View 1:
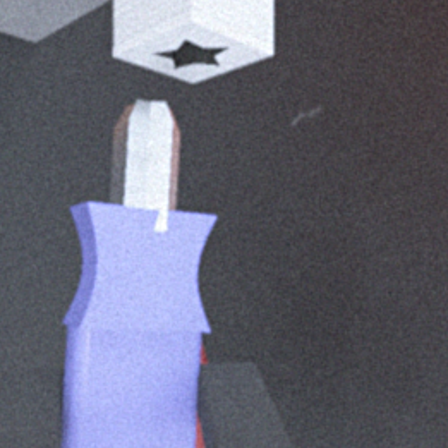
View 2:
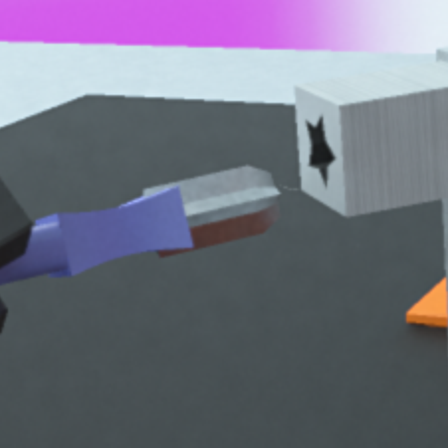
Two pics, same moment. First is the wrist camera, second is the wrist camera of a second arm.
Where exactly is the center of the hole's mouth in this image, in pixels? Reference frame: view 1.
(192, 55)
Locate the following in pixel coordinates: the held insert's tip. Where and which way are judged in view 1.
(149, 105)
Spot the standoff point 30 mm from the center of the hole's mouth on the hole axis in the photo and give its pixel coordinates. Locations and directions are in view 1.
(190, 260)
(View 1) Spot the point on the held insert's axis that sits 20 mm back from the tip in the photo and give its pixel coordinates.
(141, 238)
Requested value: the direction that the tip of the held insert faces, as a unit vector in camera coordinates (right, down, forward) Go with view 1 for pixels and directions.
[0.06, -1.00, 0.03]
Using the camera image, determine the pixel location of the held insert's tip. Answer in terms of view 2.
(273, 195)
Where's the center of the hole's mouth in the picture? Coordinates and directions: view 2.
(319, 149)
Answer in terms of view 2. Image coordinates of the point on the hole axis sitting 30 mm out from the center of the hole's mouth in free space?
(119, 185)
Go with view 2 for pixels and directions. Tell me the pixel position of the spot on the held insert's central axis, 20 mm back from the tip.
(142, 226)
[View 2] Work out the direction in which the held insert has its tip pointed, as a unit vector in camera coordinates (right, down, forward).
[0.95, -0.23, 0.22]
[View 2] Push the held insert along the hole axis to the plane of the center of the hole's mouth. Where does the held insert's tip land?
(315, 187)
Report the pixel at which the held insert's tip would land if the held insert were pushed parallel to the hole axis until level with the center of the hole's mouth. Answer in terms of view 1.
(150, 62)
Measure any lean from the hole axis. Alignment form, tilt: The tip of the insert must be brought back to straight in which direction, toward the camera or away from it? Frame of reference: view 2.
The tip must be brought back 2° away from the camera.
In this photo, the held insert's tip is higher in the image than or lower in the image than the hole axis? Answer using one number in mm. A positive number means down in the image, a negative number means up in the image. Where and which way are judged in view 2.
+5
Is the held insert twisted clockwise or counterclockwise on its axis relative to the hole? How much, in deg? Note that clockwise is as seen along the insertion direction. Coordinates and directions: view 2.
18 degrees counterclockwise
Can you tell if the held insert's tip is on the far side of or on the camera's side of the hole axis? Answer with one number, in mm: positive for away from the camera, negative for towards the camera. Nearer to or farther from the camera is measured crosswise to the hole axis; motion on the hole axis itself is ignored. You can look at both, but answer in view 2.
+4
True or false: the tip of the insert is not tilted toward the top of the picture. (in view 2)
False
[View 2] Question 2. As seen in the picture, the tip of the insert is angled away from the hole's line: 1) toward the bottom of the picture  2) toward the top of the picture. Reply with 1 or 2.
2
